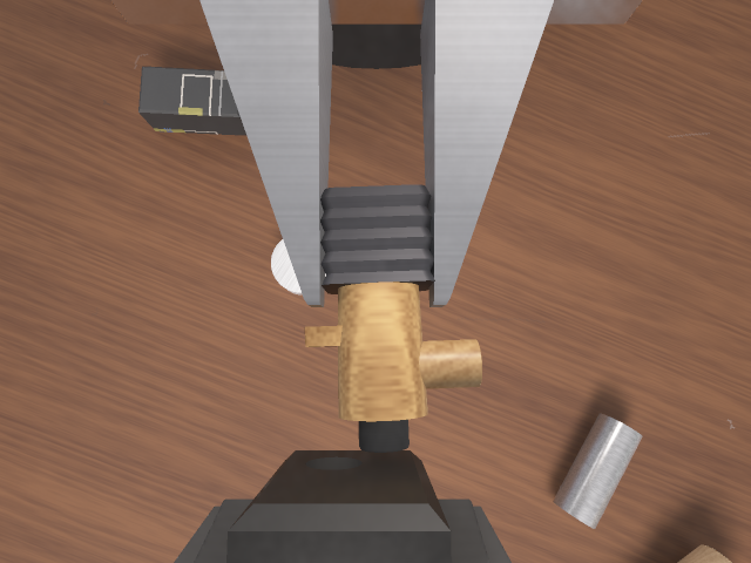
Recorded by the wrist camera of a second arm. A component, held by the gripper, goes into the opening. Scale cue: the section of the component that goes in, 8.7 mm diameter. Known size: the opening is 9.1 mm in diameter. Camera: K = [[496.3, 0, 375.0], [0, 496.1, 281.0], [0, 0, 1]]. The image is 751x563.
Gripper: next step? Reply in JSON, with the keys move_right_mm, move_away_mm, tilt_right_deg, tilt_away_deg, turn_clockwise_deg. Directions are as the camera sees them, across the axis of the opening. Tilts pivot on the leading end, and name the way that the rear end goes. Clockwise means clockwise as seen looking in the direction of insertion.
{"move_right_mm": -8.4, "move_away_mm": -3.8, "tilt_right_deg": 2, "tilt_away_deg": 0, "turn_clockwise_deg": 0}
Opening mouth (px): x=334, y=463
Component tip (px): x=384, y=447
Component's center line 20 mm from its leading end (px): x=379, y=330
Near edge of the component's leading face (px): x=385, y=452
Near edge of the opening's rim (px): x=332, y=469
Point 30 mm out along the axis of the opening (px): x=336, y=280
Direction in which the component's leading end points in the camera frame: [0.04, 0.99, -0.14]
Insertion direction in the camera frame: [0.00, 0.99, -0.13]
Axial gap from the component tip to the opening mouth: 1.7 mm
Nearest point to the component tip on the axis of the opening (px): x=334, y=452
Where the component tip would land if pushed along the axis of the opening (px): x=384, y=457
